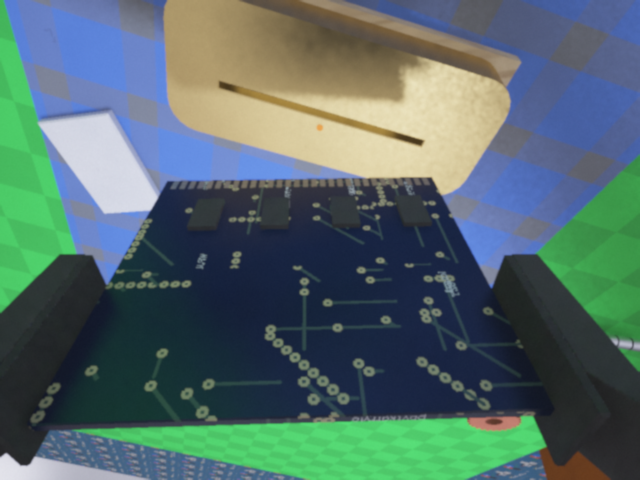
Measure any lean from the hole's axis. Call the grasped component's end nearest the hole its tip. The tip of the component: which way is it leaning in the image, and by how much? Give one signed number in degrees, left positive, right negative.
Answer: 6°

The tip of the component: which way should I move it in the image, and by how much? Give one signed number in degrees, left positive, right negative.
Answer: -6°

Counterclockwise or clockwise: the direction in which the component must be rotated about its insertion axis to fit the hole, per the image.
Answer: clockwise

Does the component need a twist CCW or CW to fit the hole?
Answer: It needs a 14° twist CW.

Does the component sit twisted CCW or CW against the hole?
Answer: It sits twisted 14° CCW.

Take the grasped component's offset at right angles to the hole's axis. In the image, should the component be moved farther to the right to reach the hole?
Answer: Yes

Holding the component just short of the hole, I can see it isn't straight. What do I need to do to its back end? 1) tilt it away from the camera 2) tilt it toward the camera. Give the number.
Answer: 1

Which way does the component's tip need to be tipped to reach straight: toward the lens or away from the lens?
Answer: Toward the lens, by 8°.

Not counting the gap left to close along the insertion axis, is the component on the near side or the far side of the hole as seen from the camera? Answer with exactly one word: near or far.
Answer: far

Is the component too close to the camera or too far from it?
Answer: Too far
